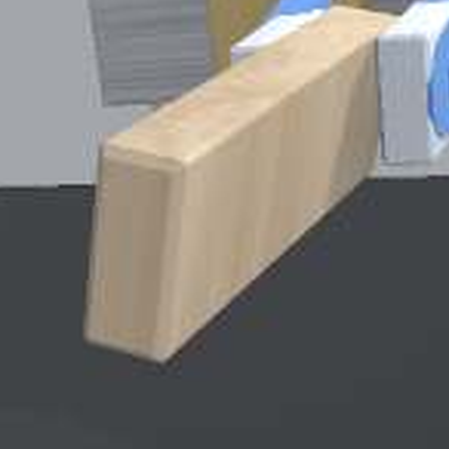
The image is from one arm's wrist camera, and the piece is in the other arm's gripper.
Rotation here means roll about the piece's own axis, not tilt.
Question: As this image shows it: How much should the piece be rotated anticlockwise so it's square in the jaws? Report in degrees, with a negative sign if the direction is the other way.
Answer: 14
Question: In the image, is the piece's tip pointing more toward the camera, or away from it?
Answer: toward
